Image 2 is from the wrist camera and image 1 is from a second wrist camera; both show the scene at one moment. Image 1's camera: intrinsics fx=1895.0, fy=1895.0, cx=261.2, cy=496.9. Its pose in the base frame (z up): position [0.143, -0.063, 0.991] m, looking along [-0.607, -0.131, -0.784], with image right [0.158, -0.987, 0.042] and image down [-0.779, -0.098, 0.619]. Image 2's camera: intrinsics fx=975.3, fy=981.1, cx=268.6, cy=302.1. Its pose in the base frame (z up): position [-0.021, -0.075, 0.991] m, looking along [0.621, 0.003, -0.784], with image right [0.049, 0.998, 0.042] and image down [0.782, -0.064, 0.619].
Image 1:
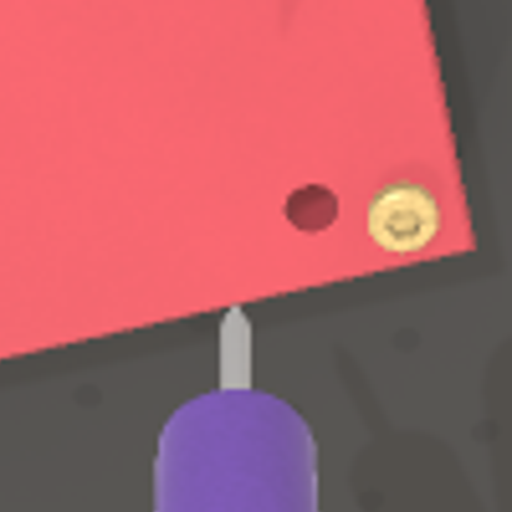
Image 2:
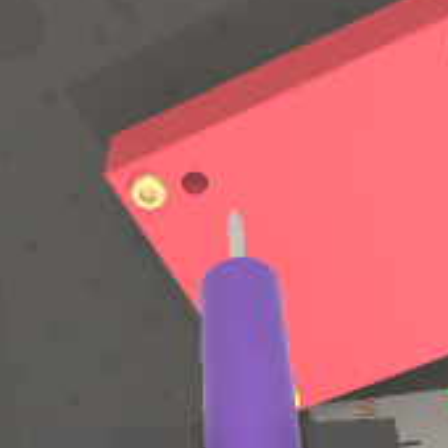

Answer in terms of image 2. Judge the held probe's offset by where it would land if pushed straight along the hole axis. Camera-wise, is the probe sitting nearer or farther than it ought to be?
nearer
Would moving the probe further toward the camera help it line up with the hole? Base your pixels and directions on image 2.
No
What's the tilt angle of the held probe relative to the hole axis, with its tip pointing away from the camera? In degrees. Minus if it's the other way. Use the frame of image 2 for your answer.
0
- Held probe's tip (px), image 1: [235, 305]
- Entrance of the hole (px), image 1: [311, 208]
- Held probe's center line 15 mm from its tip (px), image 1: [235, 412]
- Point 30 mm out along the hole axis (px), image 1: [337, 415]
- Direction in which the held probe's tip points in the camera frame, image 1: [-0.01, -0.61, 0.79]
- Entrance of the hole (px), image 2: [194, 183]
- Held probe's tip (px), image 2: [234, 209]
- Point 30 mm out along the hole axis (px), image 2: [191, 293]
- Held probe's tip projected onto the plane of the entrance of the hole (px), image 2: [232, 167]
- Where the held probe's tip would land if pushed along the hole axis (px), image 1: [230, 225]
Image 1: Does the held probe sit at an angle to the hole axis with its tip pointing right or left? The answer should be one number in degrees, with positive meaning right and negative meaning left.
1
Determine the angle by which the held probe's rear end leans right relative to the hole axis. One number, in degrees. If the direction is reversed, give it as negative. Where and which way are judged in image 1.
-1
